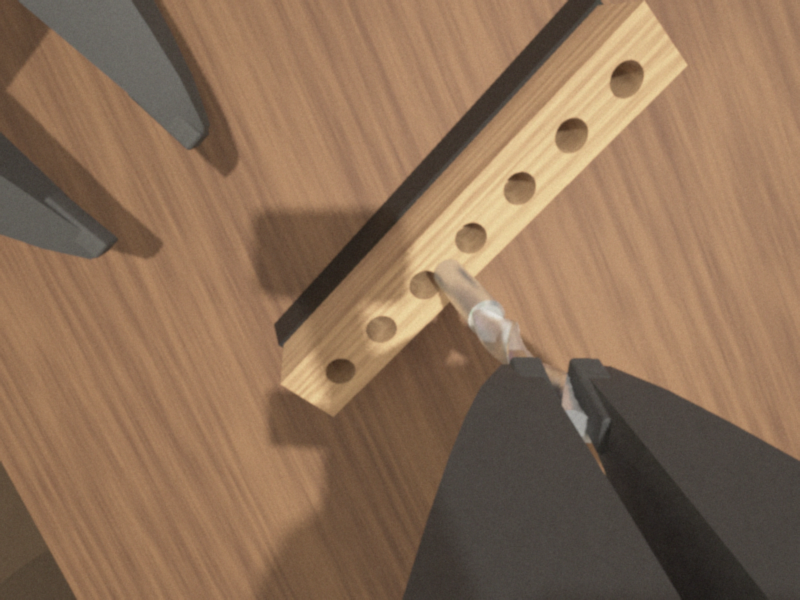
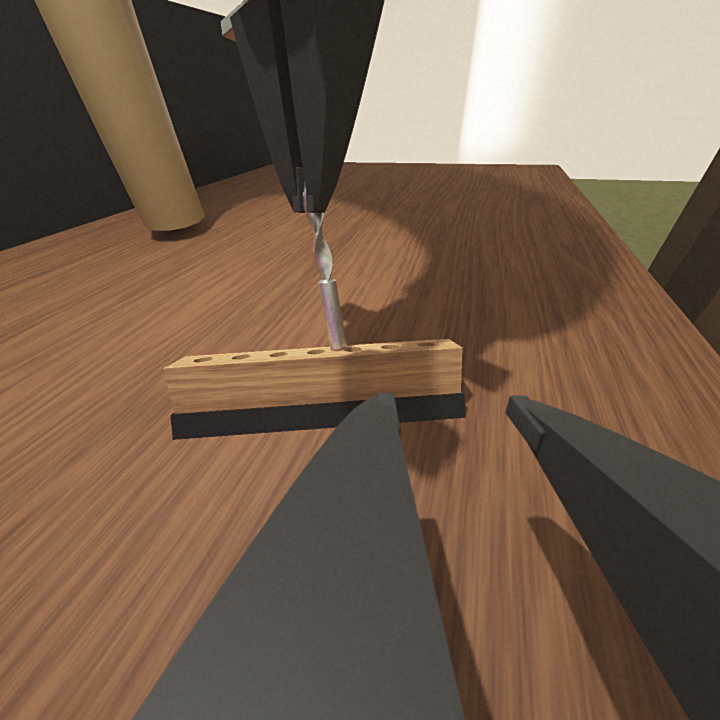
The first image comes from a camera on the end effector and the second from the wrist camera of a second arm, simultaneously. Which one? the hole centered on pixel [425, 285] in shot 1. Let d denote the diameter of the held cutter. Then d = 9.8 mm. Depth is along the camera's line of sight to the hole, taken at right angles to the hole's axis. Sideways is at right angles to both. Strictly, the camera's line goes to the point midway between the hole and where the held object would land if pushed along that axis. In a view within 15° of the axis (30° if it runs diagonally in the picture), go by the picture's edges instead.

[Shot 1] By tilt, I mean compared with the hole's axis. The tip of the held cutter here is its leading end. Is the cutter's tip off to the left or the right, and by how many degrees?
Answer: The left, 3.9°

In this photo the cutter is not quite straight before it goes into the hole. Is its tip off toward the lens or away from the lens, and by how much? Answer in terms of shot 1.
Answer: Away from the lens, 4.2°

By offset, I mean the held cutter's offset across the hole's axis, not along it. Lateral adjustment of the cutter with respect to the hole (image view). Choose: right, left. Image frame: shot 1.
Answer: Left
